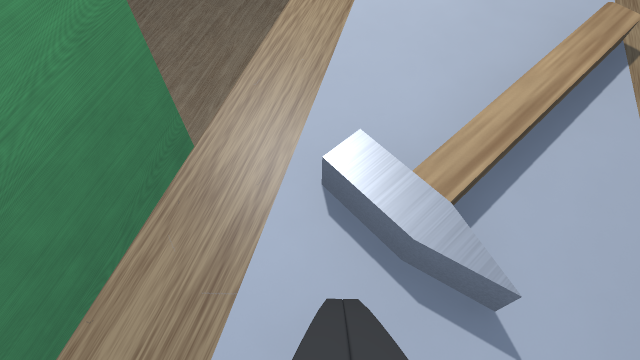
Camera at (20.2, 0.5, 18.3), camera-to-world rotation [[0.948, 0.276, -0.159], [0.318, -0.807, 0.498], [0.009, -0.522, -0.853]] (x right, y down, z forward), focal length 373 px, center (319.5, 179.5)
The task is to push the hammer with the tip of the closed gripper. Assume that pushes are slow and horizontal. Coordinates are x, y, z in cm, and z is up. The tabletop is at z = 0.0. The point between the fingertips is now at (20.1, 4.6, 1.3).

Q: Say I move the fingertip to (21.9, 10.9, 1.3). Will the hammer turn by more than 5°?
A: No

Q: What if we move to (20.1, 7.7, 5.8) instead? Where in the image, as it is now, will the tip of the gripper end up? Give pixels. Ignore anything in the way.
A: (372, 198)
